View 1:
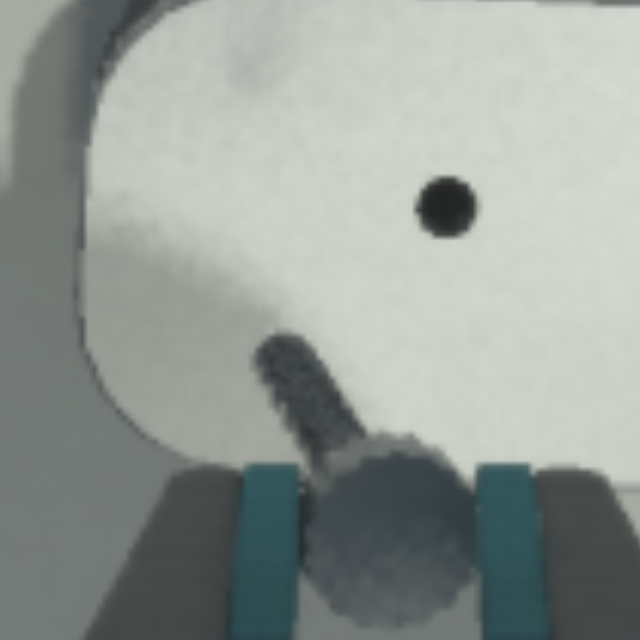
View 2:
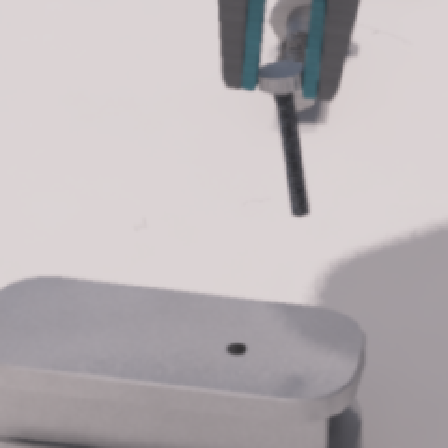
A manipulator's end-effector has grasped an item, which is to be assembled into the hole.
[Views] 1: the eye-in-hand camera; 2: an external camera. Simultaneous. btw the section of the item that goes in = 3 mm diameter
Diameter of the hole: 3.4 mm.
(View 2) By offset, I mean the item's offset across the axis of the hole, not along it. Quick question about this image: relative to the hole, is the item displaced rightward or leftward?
It's displaced rightward.
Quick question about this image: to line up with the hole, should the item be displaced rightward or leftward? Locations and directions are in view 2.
It should be displaced leftward.
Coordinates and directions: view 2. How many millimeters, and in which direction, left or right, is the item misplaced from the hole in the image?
10 mm, right
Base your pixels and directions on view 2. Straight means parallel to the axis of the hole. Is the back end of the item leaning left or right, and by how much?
Left, 8°
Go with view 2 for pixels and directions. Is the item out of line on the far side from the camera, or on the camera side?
On the far side from the camera, 1 mm.
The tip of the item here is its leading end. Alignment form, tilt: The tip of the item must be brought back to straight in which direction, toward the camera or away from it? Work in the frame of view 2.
The tip must be brought back 4° away from the camera.
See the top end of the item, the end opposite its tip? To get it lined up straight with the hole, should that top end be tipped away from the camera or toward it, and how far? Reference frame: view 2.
Toward the camera, 4 degrees.
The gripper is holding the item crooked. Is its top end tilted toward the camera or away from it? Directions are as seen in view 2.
away
